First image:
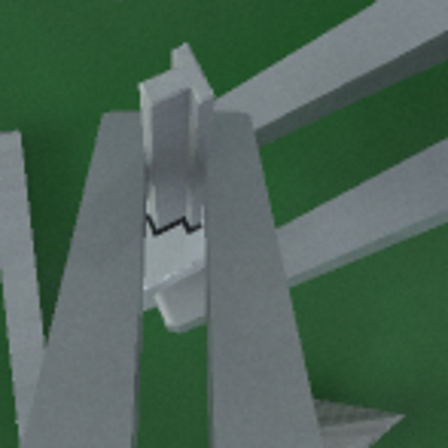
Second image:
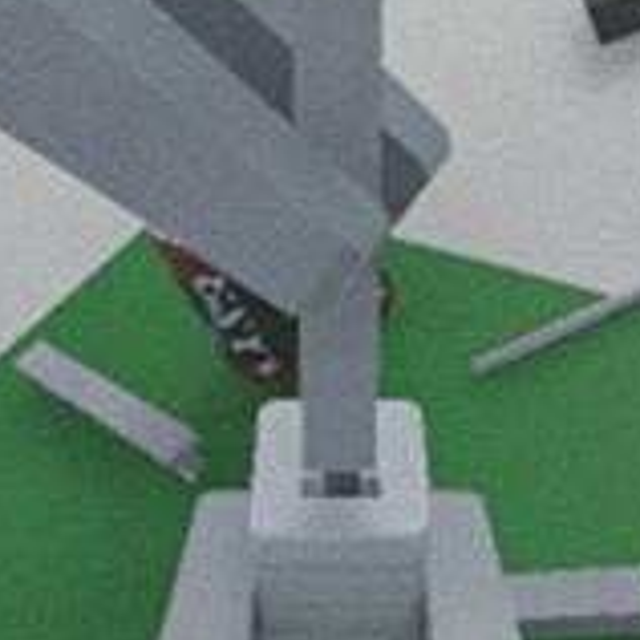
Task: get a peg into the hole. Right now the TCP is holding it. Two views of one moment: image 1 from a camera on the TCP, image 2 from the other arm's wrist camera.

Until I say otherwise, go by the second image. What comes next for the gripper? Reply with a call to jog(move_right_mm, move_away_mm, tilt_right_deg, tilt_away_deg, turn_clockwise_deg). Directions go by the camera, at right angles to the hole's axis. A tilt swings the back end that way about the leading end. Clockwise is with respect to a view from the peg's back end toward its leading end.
jog(0.2, 0.2, 0, 0, 0)
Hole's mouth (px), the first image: (171, 215)
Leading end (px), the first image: (172, 212)
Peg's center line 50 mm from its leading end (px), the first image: (173, 125)
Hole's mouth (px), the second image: (340, 468)
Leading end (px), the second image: (339, 449)
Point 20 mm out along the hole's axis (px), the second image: (340, 316)
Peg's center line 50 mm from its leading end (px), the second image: (338, 8)
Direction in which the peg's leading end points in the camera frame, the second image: [0.00, 0.86, 0.52]
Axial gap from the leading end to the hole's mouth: 3 mm
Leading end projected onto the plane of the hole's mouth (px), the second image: (339, 470)
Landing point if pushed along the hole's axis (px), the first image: (172, 216)
